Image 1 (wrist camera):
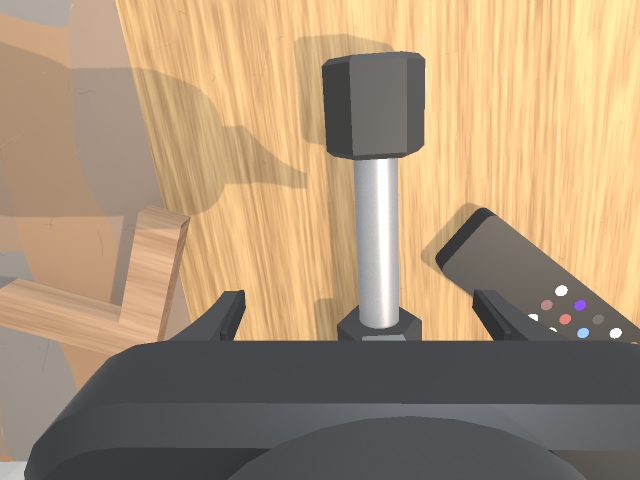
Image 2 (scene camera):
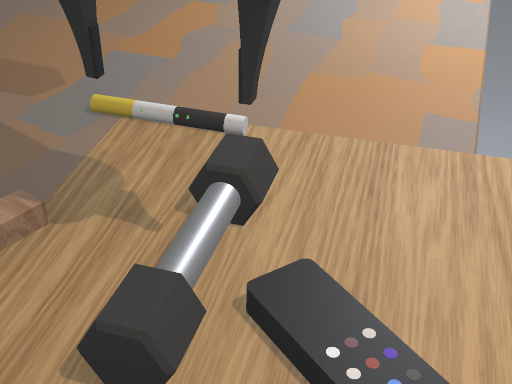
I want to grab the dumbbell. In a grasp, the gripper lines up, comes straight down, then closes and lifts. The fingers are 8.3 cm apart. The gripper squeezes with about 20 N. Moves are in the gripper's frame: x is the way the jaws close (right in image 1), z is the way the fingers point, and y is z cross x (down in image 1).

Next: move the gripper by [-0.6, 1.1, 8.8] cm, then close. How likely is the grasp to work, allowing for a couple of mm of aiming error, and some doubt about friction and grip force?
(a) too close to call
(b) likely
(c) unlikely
a

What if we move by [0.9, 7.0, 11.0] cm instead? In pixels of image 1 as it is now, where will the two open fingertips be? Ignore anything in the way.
[296, 319] and [423, 319]

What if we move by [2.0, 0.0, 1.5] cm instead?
[302, 281] and [512, 281]
